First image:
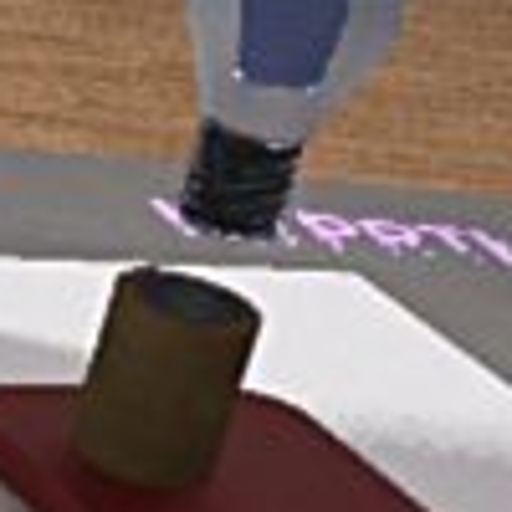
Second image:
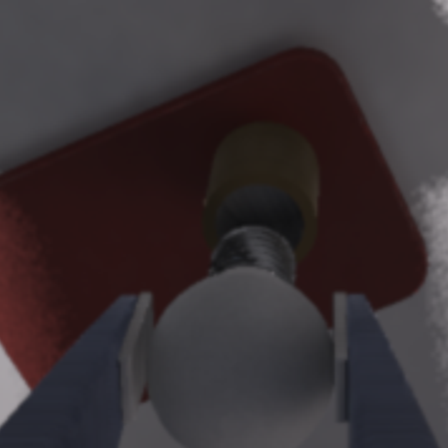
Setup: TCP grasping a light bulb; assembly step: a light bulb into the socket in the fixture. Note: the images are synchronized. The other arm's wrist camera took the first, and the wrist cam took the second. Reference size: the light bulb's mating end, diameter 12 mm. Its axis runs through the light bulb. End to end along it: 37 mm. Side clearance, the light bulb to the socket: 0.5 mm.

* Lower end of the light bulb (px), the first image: (223, 224)
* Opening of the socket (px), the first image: (189, 299)
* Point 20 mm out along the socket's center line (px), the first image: (243, 128)
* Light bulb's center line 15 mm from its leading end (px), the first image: (265, 93)
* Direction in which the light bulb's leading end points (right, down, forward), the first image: [-0.21, 0.88, 0.43]
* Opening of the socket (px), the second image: (259, 224)
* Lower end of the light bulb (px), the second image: (253, 262)
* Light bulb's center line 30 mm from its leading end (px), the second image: (239, 387)
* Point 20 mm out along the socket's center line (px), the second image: (252, 295)
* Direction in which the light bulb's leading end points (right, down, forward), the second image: [0.00, -0.38, 0.92]
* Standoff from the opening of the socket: 9.3 mm
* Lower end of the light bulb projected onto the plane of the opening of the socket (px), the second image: (257, 231)
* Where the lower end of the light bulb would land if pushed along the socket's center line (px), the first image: (198, 302)

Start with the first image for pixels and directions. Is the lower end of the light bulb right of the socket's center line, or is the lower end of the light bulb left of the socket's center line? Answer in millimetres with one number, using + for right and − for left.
+1.1

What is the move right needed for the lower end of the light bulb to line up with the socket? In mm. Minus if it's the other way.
-1.1

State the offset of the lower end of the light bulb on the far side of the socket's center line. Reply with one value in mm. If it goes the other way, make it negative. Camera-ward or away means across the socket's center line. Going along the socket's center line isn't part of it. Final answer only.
-0.1

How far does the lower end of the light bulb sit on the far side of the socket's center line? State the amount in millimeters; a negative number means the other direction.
-0.1
